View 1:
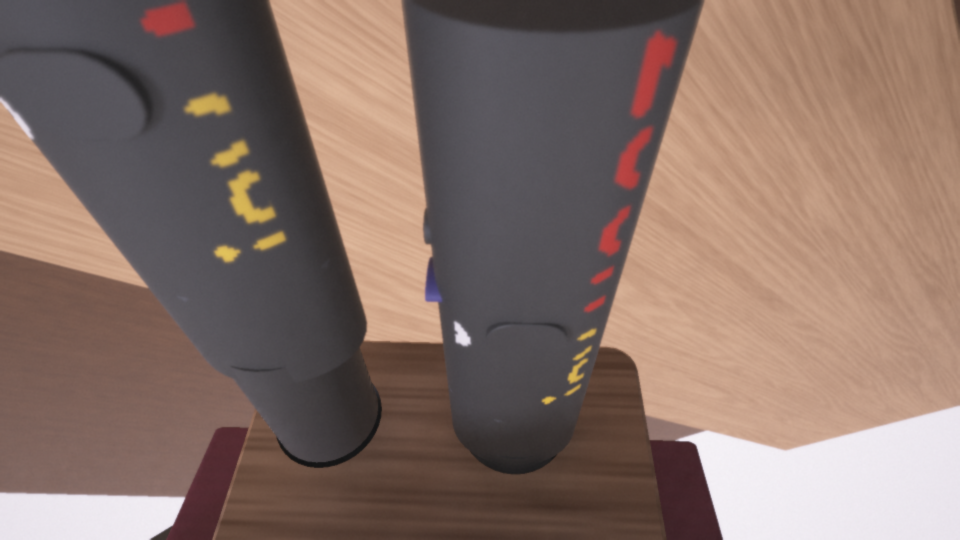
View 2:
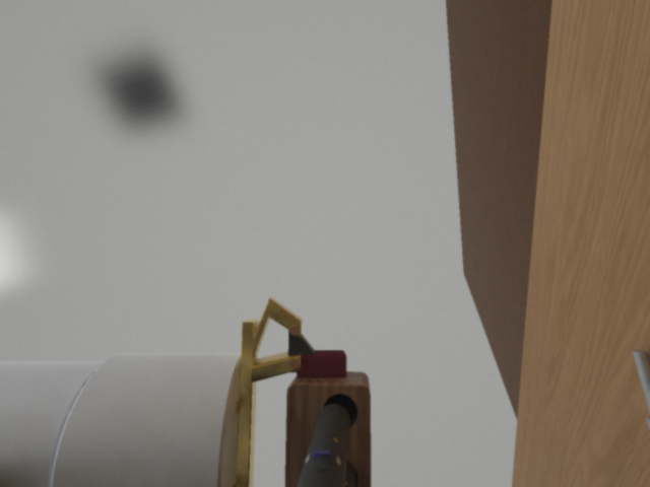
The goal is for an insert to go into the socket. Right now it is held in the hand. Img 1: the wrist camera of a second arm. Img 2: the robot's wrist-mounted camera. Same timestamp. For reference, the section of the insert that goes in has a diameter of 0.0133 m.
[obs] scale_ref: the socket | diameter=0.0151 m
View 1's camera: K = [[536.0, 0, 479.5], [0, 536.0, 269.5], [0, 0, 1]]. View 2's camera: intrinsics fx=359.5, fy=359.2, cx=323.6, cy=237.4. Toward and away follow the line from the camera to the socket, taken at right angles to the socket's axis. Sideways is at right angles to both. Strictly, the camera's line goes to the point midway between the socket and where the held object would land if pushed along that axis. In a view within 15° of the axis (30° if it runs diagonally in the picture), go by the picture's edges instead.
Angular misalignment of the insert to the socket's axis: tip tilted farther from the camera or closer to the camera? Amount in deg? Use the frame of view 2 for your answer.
0 degrees
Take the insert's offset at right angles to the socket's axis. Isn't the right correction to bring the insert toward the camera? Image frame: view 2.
Yes
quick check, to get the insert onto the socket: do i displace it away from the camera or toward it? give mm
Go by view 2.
toward the camera, 2.0 mm
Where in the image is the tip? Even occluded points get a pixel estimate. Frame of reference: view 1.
(329, 414)
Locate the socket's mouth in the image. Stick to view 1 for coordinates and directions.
(329, 415)
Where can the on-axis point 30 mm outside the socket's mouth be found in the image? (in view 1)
(261, 287)
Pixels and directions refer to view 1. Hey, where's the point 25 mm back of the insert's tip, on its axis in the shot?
(270, 304)
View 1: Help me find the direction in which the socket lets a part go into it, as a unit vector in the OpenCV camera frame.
[0.01, 0.64, 0.77]
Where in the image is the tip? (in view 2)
(334, 420)
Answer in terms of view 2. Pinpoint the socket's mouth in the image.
(340, 411)
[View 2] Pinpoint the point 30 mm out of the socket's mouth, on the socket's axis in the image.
(335, 441)
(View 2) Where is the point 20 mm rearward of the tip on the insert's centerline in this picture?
(330, 439)
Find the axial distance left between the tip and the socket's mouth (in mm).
5.1
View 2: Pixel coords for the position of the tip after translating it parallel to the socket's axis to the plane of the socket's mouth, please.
(335, 415)
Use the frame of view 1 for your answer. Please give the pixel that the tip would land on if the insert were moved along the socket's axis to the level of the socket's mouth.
(337, 430)
